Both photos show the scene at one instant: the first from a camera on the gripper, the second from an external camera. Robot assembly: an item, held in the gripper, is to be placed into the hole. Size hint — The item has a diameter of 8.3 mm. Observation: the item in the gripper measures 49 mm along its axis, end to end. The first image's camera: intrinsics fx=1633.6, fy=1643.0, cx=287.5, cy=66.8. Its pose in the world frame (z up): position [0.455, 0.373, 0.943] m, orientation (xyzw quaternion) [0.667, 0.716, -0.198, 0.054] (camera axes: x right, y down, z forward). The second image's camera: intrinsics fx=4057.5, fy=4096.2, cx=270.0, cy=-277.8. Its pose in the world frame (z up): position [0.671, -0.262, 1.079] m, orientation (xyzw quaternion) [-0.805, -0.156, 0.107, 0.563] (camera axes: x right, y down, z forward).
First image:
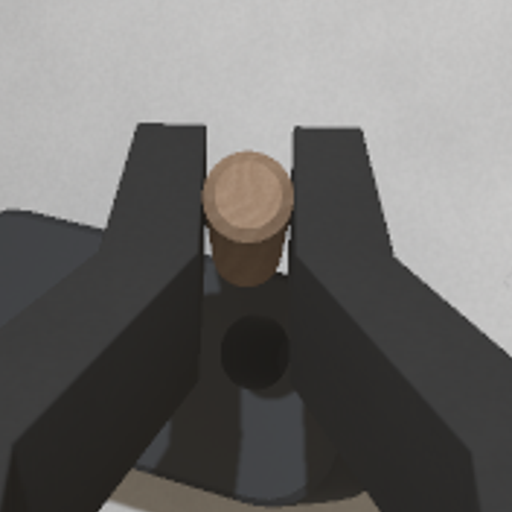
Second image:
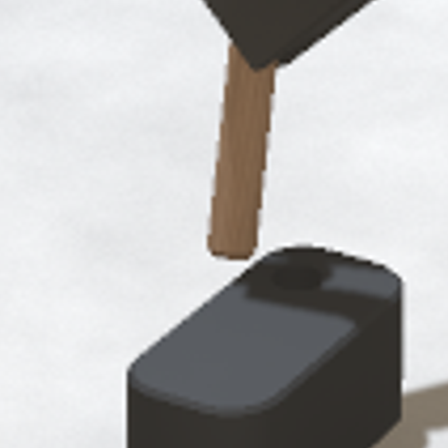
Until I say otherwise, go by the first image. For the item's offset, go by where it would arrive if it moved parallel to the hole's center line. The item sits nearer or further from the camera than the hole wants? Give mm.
Further, 3 mm.
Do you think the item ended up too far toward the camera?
No
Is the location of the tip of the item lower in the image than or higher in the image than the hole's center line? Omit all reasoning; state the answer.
Higher
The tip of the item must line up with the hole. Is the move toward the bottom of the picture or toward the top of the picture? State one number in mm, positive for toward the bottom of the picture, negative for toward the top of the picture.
11
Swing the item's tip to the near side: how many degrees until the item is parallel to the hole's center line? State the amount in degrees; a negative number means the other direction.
21
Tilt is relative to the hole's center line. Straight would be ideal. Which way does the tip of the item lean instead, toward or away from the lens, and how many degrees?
Away from the lens, 21°
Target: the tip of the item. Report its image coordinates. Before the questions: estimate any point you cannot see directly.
[246, 252]
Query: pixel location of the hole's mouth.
[255, 352]
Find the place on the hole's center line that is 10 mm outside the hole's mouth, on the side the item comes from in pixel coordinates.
[223, 347]
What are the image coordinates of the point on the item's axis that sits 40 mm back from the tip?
[247, 208]
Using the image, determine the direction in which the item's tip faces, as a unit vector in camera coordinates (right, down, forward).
[-0.03, 0.21, 0.98]
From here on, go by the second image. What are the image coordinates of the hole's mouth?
[297, 278]
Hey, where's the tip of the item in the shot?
[230, 257]
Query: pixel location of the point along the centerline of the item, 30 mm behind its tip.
[250, 77]
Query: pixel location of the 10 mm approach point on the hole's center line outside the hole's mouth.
[297, 224]
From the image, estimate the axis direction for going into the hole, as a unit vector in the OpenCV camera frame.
[0.00, 0.94, 0.34]
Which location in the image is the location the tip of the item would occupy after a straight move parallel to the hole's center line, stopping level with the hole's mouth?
[230, 269]
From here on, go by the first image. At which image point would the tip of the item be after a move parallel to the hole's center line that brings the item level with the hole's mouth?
[253, 254]
